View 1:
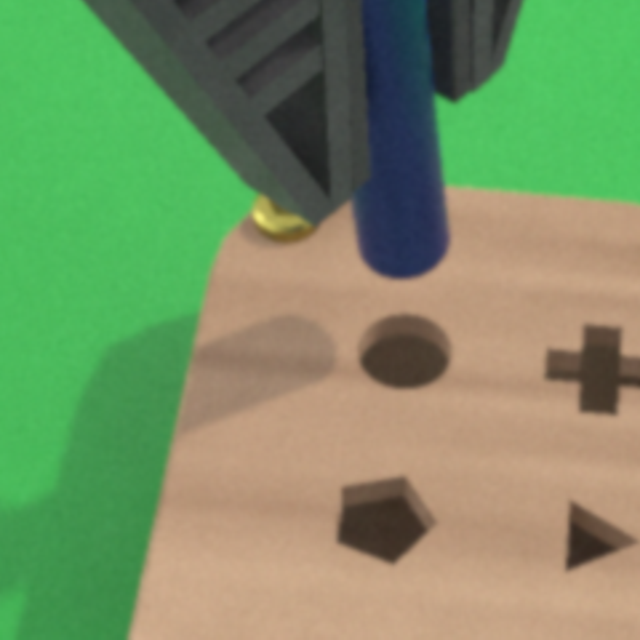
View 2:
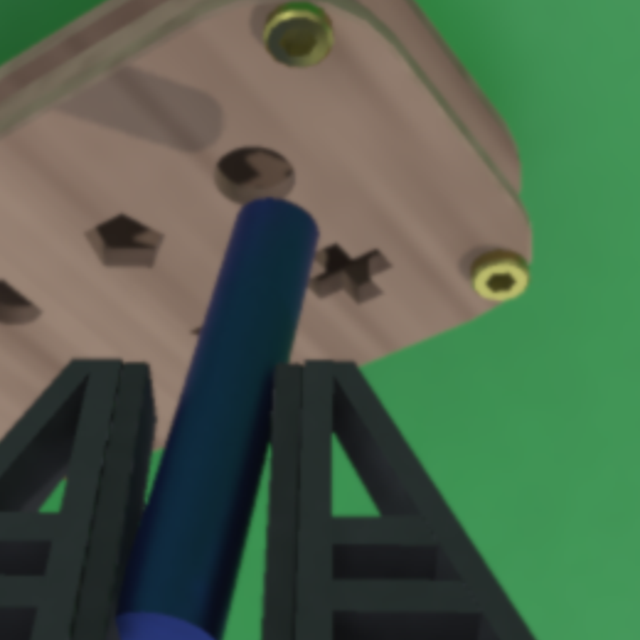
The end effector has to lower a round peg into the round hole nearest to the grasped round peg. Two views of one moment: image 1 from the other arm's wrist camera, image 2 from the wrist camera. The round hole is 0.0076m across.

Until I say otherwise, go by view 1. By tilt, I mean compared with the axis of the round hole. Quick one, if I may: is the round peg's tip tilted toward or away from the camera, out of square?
Away
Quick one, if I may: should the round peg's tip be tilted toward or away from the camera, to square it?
Toward
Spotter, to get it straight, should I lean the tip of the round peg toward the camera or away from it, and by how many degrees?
Toward the camera, 7°
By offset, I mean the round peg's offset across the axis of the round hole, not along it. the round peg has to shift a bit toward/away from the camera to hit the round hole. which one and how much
toward, 4 mm
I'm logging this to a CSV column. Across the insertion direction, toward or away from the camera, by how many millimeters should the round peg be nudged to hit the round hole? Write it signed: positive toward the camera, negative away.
4
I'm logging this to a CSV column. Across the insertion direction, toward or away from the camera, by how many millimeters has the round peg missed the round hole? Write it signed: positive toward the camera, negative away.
-4
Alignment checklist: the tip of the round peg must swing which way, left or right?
left
